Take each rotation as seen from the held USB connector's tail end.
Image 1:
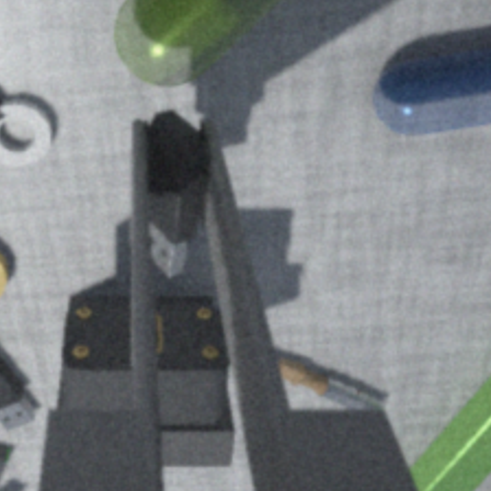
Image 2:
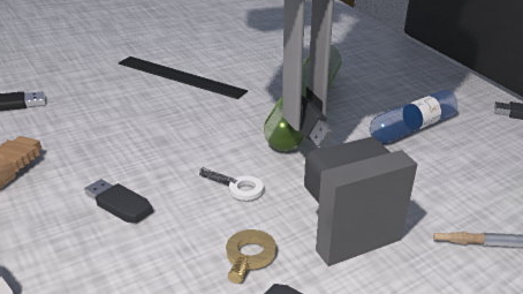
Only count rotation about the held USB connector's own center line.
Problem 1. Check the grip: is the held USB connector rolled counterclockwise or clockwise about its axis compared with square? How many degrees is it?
29.5 degrees counterclockwise

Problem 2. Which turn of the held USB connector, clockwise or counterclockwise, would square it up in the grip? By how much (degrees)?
29.5 degrees clockwise
